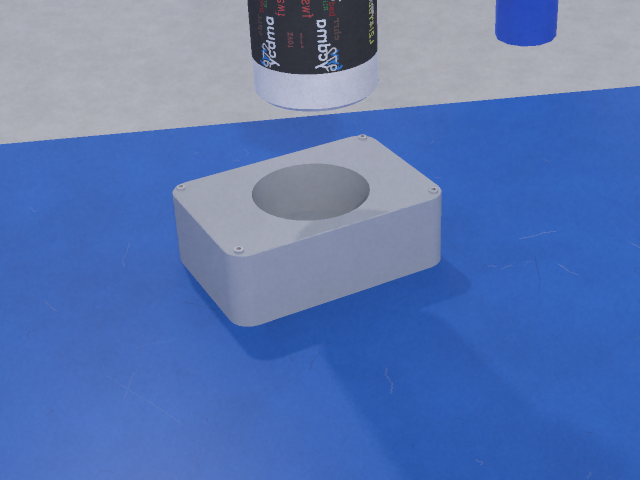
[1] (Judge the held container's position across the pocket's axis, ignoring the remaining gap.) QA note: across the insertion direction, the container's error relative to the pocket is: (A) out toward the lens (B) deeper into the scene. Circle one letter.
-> A
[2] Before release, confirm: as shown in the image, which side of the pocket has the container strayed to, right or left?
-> Right
